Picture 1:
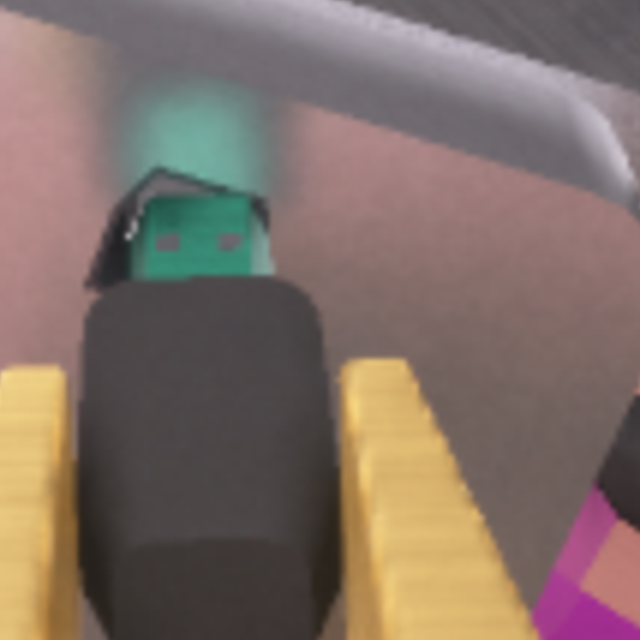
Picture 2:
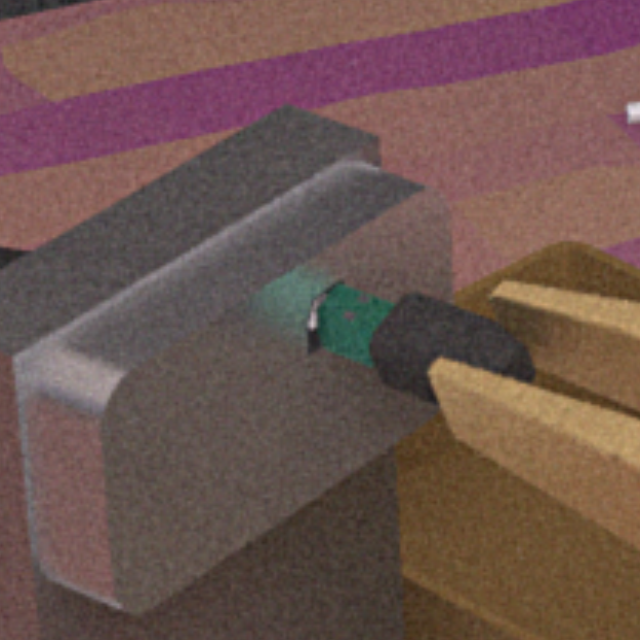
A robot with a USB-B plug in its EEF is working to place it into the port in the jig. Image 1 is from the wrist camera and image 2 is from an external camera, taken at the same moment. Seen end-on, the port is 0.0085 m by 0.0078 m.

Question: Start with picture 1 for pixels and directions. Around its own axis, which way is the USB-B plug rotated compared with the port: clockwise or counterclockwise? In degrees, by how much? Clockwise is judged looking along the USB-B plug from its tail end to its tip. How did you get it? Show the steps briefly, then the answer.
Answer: Across its tip, its midline runs from (129, 251) to (268, 247)
Matched to the port, that would run from (132, 229) to (264, 269)
So it's rolled about 21° counterclockwise
Answer: counterclockwise, 21°
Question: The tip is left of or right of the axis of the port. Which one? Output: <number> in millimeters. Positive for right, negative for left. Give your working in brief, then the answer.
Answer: Tip at (198, 249), port at (186, 247)
Gap along the axis ≈ 0.1 mm
Pushed straight in, it lands at (198, 248)
Its miss has a component of 12.5 px right
Scale that way ≈ 17.45 px/mm
Offset = 12.5 / 17.45 = 0.7 mm
Answer: 0.7
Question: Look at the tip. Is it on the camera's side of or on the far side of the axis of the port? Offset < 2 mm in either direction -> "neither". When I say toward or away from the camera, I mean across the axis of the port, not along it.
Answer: neither
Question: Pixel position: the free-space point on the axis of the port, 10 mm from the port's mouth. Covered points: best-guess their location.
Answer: (188, 340)
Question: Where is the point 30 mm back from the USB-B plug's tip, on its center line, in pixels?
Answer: (211, 576)
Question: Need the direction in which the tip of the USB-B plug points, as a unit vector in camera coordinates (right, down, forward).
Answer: [0.04, -0.33, 0.94]
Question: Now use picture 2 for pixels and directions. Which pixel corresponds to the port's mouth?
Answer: (328, 315)
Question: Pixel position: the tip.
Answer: (332, 312)
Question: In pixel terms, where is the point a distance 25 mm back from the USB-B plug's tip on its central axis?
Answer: (470, 364)
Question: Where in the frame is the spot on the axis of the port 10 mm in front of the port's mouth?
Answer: (383, 336)
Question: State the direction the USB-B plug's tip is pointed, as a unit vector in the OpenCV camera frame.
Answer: [-0.84, -0.29, 0.45]
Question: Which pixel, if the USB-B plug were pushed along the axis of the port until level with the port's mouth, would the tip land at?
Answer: (331, 312)
